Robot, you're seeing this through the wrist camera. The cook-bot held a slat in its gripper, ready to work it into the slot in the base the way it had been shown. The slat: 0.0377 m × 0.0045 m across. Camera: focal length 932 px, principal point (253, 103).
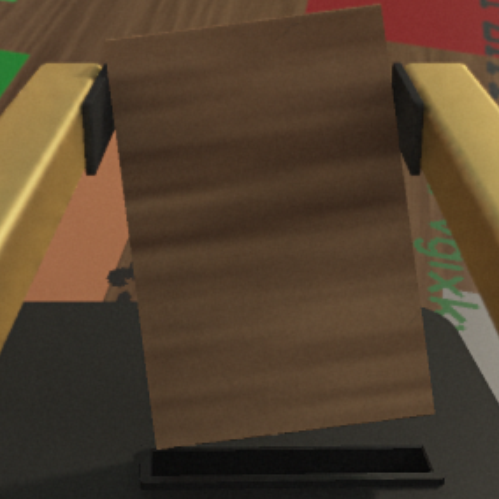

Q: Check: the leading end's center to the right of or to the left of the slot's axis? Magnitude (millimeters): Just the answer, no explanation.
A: right, 0.1 mm
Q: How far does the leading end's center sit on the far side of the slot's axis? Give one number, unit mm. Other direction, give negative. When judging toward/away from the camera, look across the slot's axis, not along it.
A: 0.1
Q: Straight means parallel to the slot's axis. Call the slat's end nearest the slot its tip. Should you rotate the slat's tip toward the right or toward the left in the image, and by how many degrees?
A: Toward the left, 12°
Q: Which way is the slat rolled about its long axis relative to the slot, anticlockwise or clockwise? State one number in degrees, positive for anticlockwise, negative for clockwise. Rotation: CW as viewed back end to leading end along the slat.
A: -5
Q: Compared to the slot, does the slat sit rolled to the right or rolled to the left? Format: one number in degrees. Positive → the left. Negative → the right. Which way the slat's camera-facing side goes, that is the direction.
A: 5
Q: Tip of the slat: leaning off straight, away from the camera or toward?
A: Toward
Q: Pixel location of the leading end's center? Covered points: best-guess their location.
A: (295, 427)
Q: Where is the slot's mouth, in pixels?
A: (291, 459)
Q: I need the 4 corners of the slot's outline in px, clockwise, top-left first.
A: (152, 449), (421, 446), (431, 470), (152, 474)
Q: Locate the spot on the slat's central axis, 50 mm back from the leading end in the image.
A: (247, 64)
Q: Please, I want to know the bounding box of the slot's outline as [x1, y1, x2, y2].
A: [152, 446, 431, 474]
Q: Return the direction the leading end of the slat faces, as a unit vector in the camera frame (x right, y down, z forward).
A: [0.13, 0.99, -0.01]
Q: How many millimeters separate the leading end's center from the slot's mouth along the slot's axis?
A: 5.3 mm
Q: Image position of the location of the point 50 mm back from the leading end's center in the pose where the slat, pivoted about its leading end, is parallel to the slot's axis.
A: (326, 75)
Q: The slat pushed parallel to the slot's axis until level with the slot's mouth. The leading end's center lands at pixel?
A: (292, 459)
